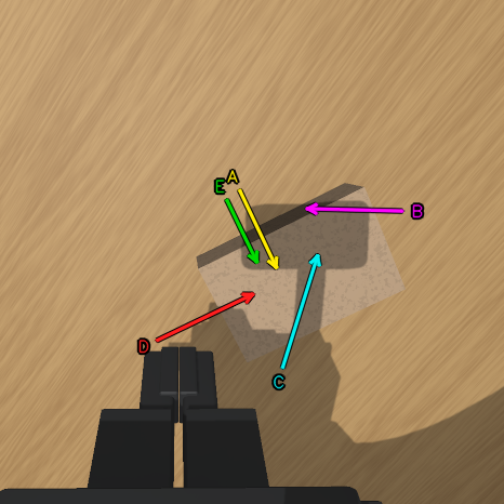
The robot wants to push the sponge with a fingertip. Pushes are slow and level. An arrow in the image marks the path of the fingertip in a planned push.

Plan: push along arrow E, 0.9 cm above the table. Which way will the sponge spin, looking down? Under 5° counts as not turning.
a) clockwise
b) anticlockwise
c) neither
b
